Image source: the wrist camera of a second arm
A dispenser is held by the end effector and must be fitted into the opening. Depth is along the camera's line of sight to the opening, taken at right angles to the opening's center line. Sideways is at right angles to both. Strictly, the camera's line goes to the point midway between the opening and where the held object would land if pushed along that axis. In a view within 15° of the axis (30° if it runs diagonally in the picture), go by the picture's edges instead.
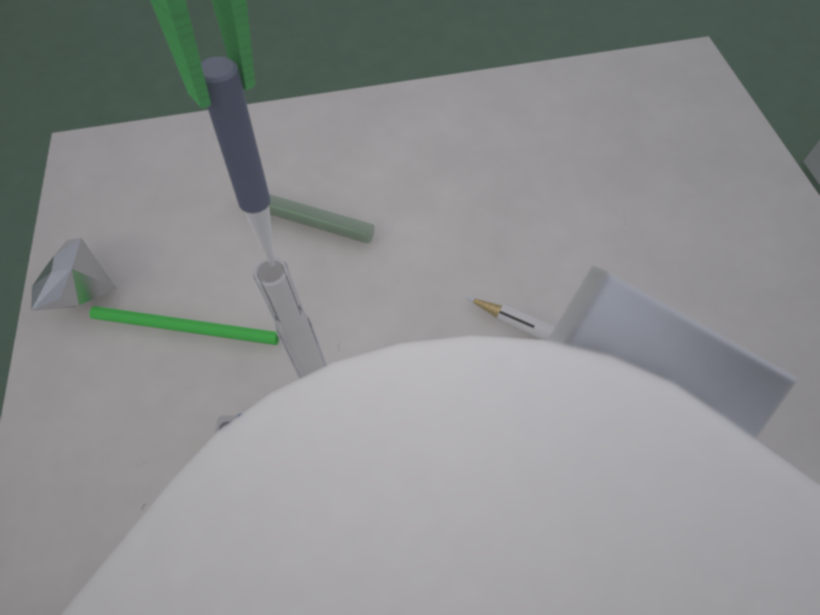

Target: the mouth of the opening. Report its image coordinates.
[270, 271]
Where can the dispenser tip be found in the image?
[272, 264]
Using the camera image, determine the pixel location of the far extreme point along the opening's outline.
[266, 261]
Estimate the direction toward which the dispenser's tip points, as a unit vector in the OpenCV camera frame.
[-0.02, 0.54, 0.84]
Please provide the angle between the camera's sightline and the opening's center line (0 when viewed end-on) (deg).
36.7
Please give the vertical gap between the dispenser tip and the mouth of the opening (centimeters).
0.2
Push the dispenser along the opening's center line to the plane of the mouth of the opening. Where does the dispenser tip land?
[273, 267]
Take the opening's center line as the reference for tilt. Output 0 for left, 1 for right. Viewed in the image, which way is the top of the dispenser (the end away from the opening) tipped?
1
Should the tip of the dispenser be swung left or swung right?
It should be swung right.
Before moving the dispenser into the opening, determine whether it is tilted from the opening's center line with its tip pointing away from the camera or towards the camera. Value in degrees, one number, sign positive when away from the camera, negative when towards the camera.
-1.1
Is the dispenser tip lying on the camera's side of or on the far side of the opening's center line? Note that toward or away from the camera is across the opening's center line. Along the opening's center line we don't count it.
Far side
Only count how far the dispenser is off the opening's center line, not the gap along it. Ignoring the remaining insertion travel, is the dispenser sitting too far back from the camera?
Yes.
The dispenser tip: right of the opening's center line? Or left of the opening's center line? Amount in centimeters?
0.2 cm right
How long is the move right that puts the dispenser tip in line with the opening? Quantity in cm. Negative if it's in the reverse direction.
-0.2
